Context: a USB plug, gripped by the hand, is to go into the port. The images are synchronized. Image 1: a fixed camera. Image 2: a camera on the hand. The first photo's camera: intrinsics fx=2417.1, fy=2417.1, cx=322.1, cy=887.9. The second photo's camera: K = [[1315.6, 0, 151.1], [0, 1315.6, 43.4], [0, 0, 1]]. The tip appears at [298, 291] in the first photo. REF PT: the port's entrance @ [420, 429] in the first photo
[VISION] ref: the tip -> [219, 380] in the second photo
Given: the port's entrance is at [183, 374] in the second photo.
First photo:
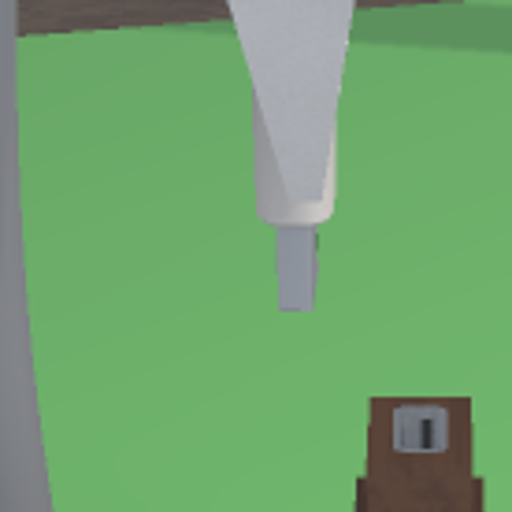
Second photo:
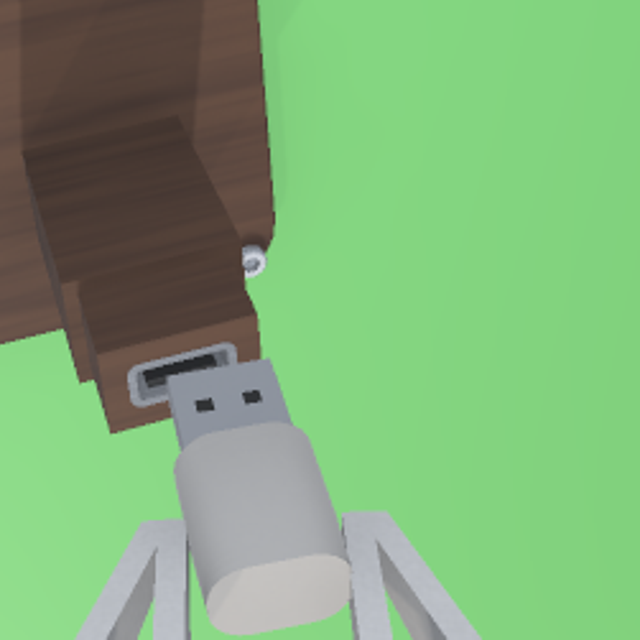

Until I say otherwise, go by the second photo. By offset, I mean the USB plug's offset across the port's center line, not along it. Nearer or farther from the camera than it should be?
nearer
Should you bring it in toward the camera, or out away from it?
Out away from it
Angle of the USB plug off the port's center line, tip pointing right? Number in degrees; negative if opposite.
5
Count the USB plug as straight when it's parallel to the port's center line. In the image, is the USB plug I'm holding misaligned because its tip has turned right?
Yes
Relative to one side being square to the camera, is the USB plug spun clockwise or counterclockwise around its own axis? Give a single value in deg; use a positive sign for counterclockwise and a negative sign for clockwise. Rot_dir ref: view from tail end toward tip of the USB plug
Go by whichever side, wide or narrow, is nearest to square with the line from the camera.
-8
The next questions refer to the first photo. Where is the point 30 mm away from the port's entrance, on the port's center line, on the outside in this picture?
[421, 211]
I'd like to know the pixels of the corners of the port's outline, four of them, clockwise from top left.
[402, 410], [438, 410], [438, 448], [400, 448]
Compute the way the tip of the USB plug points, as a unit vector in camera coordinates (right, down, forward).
[0.02, 0.77, 0.64]
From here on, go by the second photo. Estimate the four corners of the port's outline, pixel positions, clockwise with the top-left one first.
[135, 372], [227, 348], [230, 376], [139, 400]
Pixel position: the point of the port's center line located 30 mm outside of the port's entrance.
[253, 552]
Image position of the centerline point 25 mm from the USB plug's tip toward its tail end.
[270, 558]
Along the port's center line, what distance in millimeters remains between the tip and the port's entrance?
19.1 mm
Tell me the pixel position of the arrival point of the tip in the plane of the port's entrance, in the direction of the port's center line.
[176, 278]
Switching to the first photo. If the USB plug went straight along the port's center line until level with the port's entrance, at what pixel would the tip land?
[302, 427]
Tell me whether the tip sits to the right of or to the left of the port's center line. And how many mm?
left, 16.0 mm
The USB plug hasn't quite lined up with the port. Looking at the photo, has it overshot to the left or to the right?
It has overshot to the left.
